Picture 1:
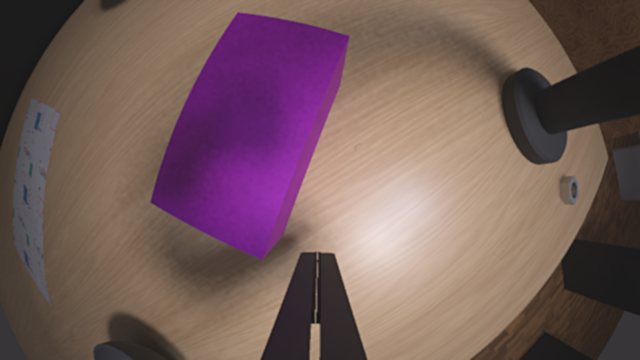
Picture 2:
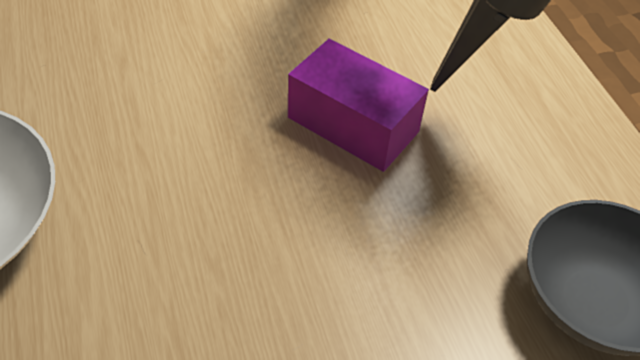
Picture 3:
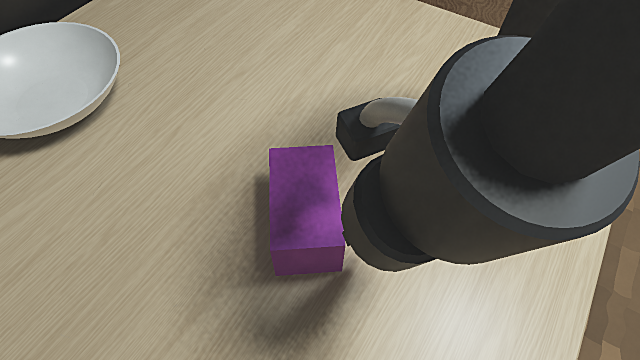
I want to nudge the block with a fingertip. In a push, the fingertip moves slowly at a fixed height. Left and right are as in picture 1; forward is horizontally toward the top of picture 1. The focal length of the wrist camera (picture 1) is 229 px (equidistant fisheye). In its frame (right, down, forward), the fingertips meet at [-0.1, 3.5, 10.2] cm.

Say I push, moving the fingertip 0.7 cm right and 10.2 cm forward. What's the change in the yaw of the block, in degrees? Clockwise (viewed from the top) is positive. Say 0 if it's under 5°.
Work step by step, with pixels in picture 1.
The push goes from [317, 256] to [331, 51].
In picture 1, it goes mostly up.
The center of mass is at [257, 129]. Projected to the push's height, it's at [251, 123].
The push's line passes right of the center of mass.
Pushing up, right of the center of mass, turns it counterclockwise.
Answer: -11

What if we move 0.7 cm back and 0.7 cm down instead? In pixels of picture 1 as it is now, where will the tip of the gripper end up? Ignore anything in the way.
[317, 265]

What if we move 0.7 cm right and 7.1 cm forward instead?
[332, 105]

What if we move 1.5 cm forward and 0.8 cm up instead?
[317, 227]

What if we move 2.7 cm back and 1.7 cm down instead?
[318, 292]
